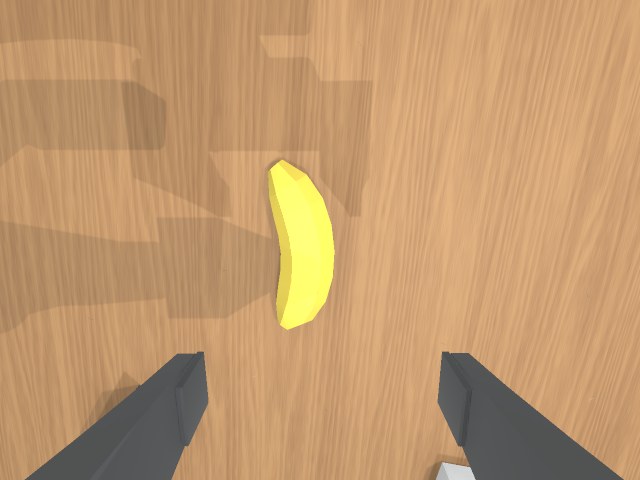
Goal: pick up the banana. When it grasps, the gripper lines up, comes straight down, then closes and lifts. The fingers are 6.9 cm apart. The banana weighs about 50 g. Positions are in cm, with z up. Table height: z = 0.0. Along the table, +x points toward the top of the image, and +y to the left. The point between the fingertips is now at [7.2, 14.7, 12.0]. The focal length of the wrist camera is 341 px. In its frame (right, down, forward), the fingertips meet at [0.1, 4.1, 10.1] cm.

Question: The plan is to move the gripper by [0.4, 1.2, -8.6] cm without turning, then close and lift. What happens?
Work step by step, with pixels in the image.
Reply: Open fingertips: [236, 270] and [364, 269]
Their height above the table: 3.4 cm
Way in: clear.
Between the pads: nothing. They close 0.6 cm short of it.
Answer: The fingers miss it, and close on air.

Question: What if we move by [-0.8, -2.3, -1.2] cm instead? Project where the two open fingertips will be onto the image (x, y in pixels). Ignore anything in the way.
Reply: [289, 375] and [495, 375]

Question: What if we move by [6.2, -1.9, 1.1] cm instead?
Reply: [252, 162] and [564, 160]

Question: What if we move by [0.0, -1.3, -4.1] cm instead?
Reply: [270, 315] and [437, 314]
